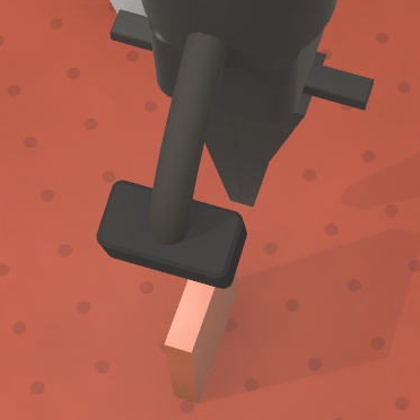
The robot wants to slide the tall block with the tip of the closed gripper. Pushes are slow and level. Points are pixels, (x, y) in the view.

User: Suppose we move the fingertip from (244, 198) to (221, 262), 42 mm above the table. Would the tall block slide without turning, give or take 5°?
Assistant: Yes.
